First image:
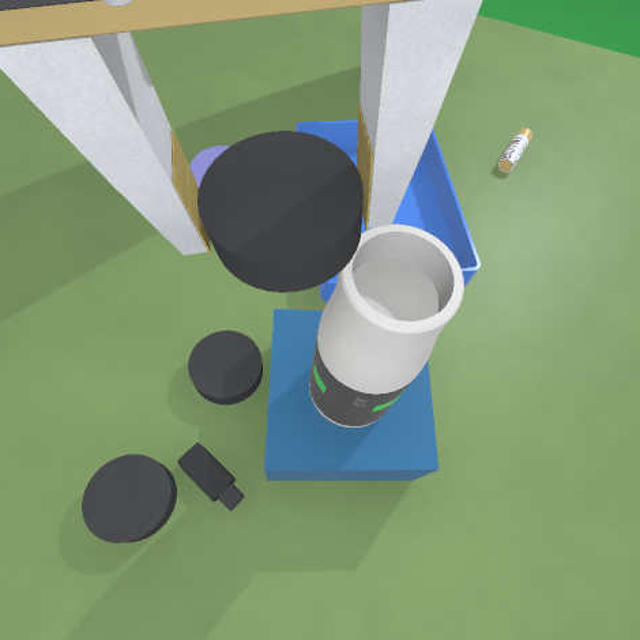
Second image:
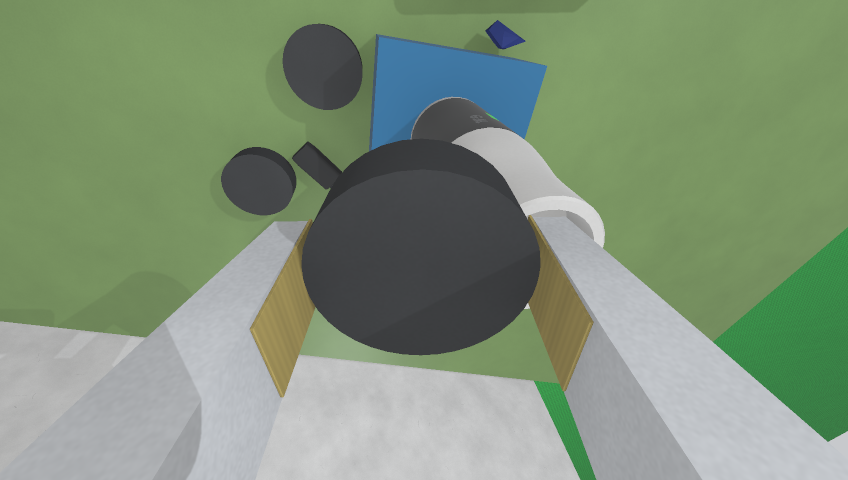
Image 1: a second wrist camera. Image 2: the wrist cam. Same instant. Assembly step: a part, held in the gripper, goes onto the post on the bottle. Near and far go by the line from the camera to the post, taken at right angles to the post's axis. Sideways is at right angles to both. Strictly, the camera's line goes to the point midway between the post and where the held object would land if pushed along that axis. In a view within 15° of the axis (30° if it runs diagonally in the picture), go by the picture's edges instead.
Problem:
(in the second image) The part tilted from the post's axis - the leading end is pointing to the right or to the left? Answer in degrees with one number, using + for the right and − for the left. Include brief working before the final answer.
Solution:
Leading end at (420, 235)
10 mm back along its center line: (421, 260)
If it were straight, that would be at (427, 260)
The difference has a component of 5.5 px to the left
At about 4.64 px/mm, that's 5.5 / 4.64 = 1.2 mm
Its back end leans asin(1.2 / 10) = 7° that way, so its leading end points to the right
=> 7
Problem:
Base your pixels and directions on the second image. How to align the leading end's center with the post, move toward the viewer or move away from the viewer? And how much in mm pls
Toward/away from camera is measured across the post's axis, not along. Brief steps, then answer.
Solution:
The second image: leading end at (420, 235), post at (538, 260)
The first image: leading end at (287, 227), post at (403, 274)
Let g be the gap along the axis, d the offset away from the second image's camera, and s the offset to the right in the second image
s ≈ -23.8 mm
In the second image it looks -19.6 mm out along the axis: 0.72 g + 0.69 d + 0.11 s = -19.6
In the first image it looks -1.7 mm out along the axis: 0.57 g - 0.39 d + 0.72 s = -1.7
Solving: g = 6.0 mm, d = -30.8 mm
=> away, 30.8 mm
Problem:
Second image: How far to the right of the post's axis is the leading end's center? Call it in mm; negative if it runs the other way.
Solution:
-23.8
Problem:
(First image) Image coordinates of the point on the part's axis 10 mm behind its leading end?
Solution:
(283, 207)
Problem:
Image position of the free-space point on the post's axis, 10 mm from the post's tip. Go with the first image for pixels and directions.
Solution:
(411, 257)
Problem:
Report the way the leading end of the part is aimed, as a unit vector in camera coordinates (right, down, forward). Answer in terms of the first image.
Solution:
[0.00, 0.40, 0.92]
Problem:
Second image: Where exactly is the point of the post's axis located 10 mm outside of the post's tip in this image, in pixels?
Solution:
(554, 282)
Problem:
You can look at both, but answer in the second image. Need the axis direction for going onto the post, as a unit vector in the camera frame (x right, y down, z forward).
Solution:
[-0.15, -0.55, 0.82]
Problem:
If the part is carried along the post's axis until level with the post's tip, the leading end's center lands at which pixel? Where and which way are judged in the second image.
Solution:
(417, 222)
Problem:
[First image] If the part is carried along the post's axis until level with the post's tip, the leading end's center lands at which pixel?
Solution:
(287, 239)
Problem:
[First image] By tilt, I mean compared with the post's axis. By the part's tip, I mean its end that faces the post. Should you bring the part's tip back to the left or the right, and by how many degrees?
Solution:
The left, 7°
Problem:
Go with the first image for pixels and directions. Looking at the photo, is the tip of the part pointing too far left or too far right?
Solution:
It's pointing too far right.
